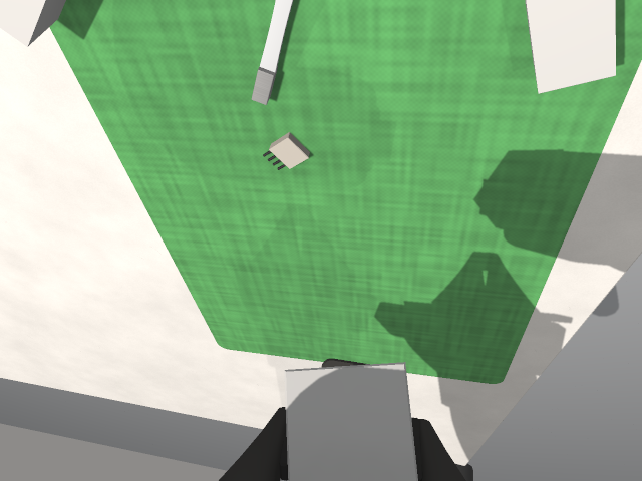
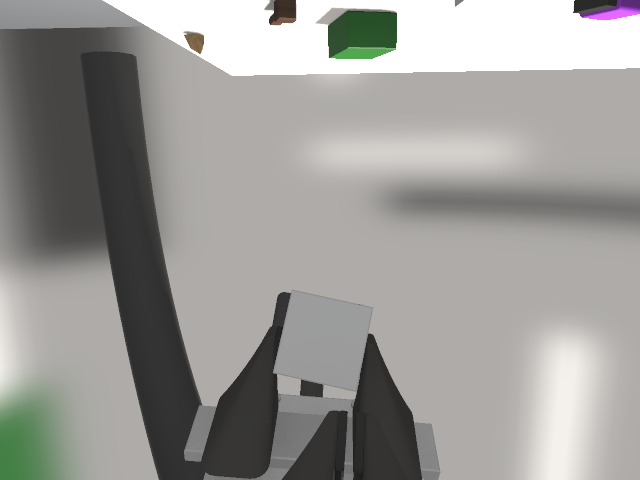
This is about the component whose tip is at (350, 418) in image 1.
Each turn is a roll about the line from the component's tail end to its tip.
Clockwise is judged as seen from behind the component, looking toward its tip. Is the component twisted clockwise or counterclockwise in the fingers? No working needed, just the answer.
counterclockwise
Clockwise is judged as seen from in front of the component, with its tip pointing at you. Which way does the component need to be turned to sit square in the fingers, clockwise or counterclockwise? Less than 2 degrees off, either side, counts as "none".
counterclockwise
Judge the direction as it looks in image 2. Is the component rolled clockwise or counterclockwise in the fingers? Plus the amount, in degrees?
8.0 degrees clockwise
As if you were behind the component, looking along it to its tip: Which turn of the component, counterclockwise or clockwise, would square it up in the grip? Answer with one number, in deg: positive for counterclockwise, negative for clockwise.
-8.0
